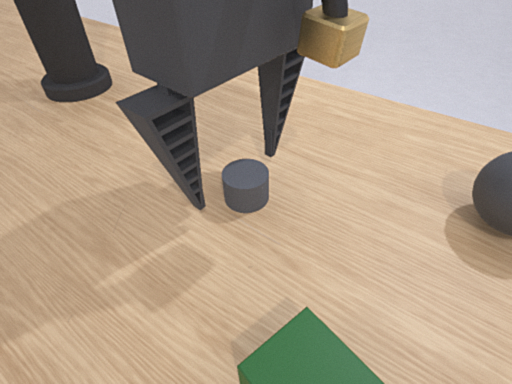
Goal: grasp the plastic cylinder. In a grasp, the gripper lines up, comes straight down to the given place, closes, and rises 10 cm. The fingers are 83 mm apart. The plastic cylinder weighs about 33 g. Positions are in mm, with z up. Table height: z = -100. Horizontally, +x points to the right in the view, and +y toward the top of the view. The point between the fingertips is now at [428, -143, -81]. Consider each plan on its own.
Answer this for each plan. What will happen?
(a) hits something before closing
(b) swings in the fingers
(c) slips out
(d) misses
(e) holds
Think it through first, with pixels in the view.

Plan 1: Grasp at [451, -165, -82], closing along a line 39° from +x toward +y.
Open fingertips: [223, 219] and [299, 174]
Their height above the table: 18 mm
Way in: clear.
The fingers overlap it by 11 mm from their tips.
They meet a corner or a slope.
That's too steep for friction to hold.
Answer: c

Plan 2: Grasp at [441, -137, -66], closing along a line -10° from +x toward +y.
Open fingertips: [204, 155] and [299, 164]
Their height above the table: 34 mm
Way in: clear.
Between the pads: nothing. They close 6 mm short of it.
Answer: d

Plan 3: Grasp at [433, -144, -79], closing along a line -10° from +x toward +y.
Open fingertips: [197, 172] and [290, 181]
Their height above the table: 21 mm
Way in: clear.
The fingers overlap it by 8 mm from their tips.
Width at the pads: 39 mm
Once gripped, the pads press on it head-on.
Weight: about 33 g
Center of mass: [246, 185], 4 mm horizontally from the middle of where it's gripped
The pads can hold that.
Answer: e

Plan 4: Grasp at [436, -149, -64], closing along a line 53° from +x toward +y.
Open fingertips: [211, 195] and [273, 143]
Their height above the table: 36 mm
Way in: clear.
Between the pads: nothing. They close 7 mm short of it.
Answer: d
